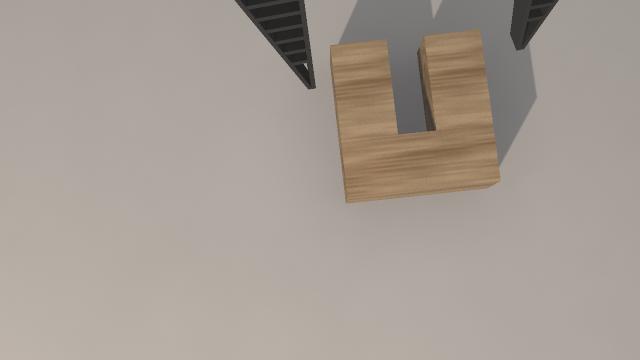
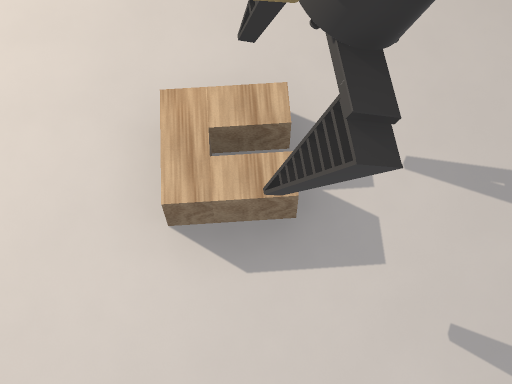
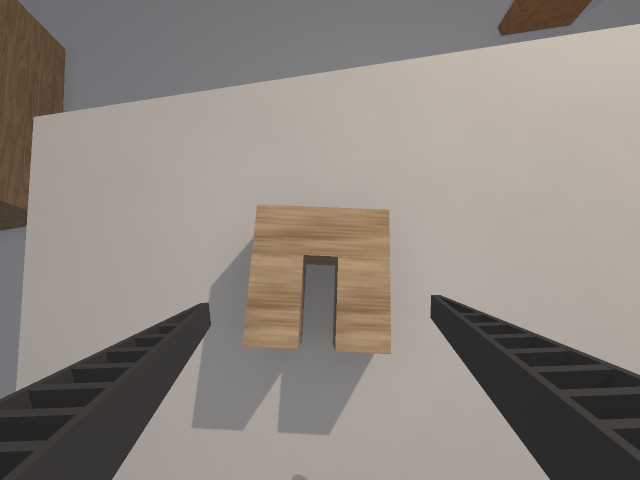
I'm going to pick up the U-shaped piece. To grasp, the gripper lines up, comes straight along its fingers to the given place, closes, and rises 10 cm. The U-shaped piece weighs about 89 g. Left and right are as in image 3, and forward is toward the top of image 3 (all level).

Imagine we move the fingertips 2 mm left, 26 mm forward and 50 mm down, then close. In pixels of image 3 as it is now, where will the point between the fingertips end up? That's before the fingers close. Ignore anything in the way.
(317, 266)

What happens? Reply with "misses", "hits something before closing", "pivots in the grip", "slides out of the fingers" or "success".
success
